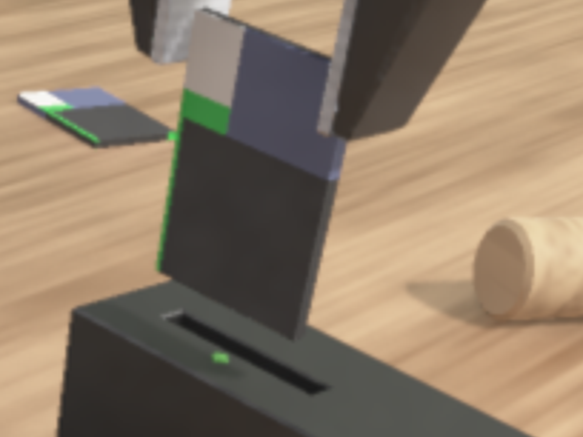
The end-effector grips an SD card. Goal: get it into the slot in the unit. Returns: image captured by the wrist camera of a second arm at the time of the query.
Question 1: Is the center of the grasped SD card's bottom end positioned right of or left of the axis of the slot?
left
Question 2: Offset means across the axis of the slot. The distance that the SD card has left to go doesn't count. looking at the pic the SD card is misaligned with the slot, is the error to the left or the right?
to the left
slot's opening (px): (244, 351)
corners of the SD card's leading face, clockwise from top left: (154, 271), (165, 268), (304, 338), (293, 342)
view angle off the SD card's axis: 68°
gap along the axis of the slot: 6.0 mm
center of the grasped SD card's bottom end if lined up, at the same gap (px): (253, 306)
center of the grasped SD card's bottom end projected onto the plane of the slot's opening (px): (219, 348)
